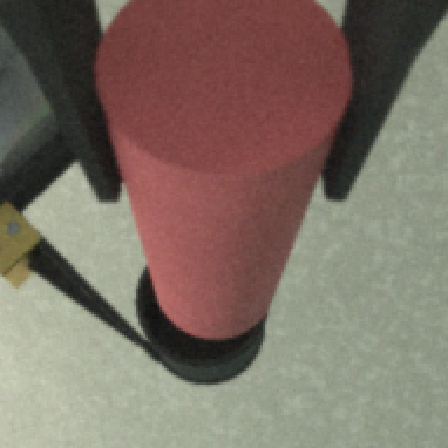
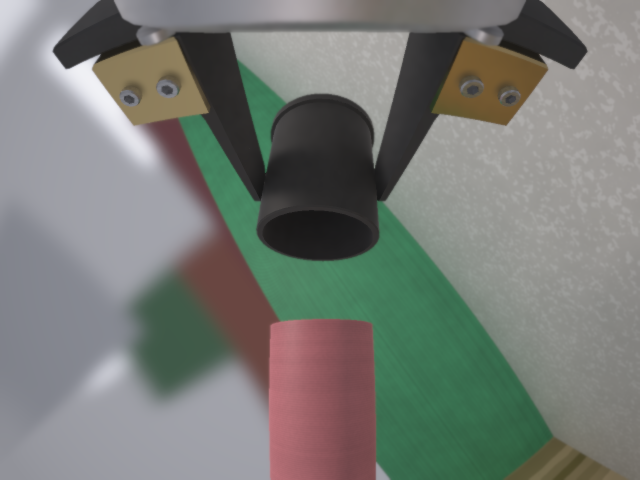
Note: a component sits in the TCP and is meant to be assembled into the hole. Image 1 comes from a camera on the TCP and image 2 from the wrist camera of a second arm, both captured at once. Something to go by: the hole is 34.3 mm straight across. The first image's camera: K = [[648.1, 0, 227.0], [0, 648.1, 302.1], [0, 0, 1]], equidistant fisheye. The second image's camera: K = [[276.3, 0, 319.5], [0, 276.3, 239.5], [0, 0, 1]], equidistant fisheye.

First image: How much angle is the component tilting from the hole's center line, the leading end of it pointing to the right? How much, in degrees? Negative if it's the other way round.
-1
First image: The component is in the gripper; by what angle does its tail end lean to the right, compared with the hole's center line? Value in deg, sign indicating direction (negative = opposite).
1
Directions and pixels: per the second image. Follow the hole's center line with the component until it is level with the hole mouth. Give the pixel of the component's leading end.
(324, 244)
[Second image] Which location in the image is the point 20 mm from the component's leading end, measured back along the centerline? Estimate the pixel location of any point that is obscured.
(322, 395)
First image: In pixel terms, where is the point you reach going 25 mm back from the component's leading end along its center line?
(216, 245)
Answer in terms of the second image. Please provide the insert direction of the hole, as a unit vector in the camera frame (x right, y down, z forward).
[0.04, -0.90, 0.43]
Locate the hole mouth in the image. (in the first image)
(202, 299)
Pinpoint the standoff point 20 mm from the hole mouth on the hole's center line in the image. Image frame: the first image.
(199, 282)
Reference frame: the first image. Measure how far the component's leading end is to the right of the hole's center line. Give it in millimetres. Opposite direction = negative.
4.1
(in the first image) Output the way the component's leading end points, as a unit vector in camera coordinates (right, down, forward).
[-0.03, 0.24, 0.97]
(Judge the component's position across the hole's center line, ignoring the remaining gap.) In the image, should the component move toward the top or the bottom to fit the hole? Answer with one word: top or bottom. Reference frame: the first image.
top
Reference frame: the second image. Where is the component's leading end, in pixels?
(321, 327)
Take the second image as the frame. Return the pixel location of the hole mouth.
(317, 239)
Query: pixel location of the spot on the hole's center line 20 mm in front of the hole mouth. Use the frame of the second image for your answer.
(314, 302)
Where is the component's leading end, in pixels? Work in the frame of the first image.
(215, 279)
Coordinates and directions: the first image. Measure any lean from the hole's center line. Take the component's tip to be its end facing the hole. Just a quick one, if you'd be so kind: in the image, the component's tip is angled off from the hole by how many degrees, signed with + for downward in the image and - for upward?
+2°
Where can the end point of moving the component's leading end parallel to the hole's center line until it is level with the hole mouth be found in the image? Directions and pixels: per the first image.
(216, 302)
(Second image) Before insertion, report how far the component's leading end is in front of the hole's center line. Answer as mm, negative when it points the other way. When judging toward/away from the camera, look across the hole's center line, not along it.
-3.5
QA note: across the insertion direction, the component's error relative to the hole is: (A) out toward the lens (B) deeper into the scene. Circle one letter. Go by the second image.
B
